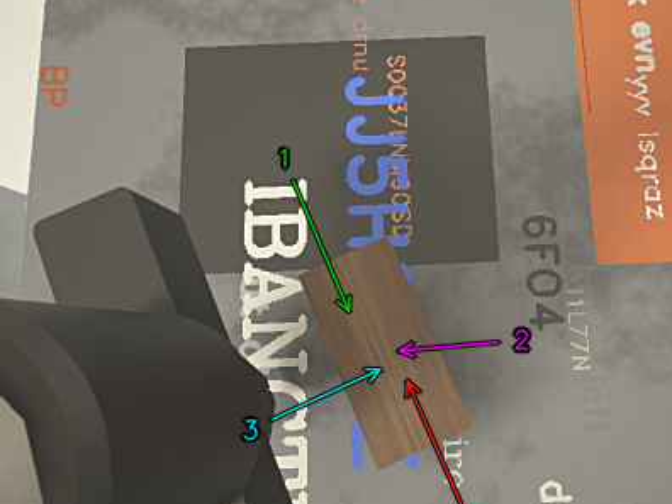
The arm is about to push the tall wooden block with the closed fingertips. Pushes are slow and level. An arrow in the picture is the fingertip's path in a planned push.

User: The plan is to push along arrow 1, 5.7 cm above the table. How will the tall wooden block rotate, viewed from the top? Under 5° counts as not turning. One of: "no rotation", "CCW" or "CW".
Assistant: CCW
